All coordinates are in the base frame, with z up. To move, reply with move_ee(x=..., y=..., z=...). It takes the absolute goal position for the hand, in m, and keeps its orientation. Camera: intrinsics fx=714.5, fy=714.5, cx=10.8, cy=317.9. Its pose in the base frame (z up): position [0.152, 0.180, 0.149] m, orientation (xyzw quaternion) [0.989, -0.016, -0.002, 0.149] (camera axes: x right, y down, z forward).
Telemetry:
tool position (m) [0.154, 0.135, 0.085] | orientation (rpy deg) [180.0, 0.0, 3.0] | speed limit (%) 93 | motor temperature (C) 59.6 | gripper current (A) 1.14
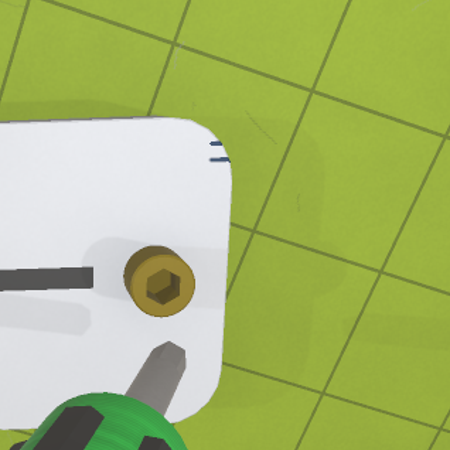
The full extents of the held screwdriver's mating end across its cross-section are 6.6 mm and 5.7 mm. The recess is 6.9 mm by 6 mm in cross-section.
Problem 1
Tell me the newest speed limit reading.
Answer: 93%
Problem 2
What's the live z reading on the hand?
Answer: 0.085
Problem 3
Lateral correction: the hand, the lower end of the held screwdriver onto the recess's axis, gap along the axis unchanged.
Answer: move_ee(x=0.154, y=0.147, z=0.085)
